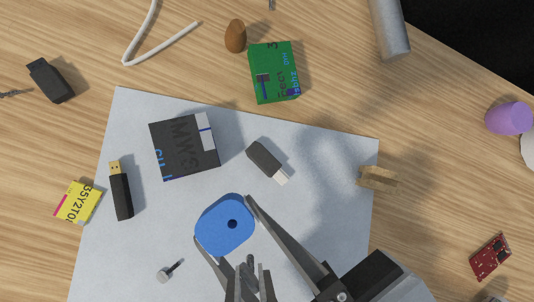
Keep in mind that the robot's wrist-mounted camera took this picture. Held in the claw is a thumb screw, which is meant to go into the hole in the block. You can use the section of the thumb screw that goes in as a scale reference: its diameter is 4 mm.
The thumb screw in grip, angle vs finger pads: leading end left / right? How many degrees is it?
2° right

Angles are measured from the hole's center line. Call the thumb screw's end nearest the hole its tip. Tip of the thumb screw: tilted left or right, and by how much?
Right by 3°

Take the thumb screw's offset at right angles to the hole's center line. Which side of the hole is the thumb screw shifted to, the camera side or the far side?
The far side, 11.8 mm.

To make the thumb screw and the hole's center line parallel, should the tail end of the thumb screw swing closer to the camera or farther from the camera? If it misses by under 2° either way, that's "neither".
farther
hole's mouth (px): [232, 223]
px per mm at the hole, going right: 1.9
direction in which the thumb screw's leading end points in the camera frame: [-0.06, 0.07, 1.00]
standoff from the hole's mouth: 12.4 mm
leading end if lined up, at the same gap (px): [231, 233]
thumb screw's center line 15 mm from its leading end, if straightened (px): [251, 277]
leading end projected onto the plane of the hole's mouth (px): [249, 245]
